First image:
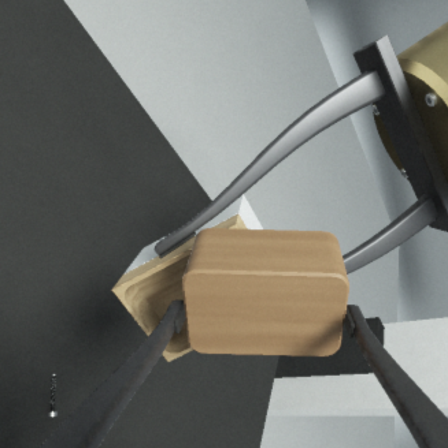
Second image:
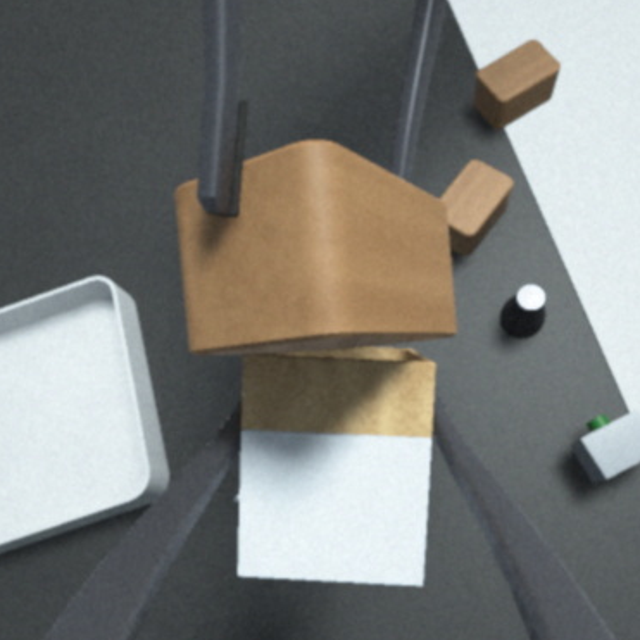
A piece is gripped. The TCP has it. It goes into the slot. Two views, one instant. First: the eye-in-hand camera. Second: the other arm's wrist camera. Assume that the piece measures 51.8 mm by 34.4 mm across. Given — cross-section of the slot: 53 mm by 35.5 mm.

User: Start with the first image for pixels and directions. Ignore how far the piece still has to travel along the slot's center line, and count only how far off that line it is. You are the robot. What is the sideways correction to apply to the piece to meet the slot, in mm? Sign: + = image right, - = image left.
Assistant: -23.3 mm
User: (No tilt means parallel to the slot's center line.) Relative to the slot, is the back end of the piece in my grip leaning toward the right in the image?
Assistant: Yes
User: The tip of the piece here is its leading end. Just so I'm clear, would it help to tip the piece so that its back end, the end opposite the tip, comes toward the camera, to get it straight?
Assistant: Yes
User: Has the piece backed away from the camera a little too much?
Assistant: No
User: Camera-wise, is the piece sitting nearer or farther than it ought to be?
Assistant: nearer
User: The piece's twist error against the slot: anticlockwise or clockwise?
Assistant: The twist error is clockwise.
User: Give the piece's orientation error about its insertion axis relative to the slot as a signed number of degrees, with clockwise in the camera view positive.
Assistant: 30°
